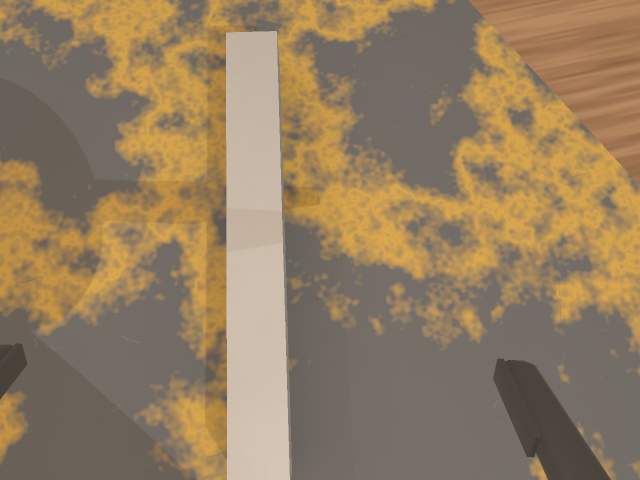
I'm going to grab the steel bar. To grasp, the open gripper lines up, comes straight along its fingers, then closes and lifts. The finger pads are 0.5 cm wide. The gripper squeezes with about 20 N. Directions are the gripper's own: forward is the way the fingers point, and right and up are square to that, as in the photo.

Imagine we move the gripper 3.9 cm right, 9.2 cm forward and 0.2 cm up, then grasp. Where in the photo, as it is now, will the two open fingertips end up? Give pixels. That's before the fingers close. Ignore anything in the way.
(261, 191) and (527, 200)

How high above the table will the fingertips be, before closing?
1.1 cm

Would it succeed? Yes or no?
No

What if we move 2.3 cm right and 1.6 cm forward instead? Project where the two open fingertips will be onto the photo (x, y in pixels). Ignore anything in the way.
(159, 312) and (570, 325)

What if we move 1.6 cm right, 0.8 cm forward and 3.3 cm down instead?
(135, 442) and (527, 453)

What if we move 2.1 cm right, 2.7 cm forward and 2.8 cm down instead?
(174, 375) and (523, 385)
